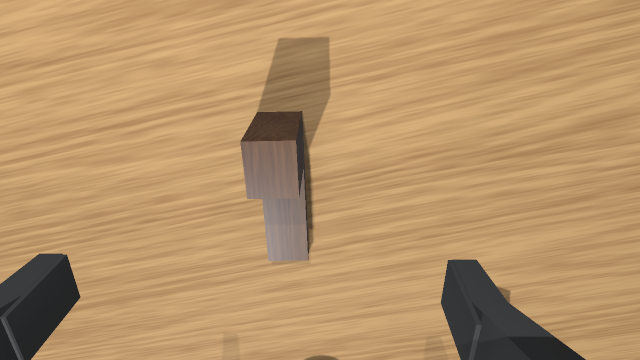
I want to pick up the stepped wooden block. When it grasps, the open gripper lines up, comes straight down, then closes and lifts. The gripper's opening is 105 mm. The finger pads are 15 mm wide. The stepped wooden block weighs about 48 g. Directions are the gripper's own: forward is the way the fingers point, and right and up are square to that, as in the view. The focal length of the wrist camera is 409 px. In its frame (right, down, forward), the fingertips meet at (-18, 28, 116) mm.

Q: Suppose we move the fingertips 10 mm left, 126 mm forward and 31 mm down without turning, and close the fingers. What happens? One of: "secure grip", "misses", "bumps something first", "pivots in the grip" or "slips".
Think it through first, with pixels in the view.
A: Open fingertips: (189, 182) and (365, 184)
Their height above the table: 37 mm
Way in: clear.
The fingers overlap it by 18 mm from their tips.
Width at the pads: 28 mm
Once gripped, the pads press on it head-on.
Weight: about 48 g
Center of mass: (279, 173), 2 mm horizontally from the middle of where it's gripped
The pads can hold that.
Answer: secure grip
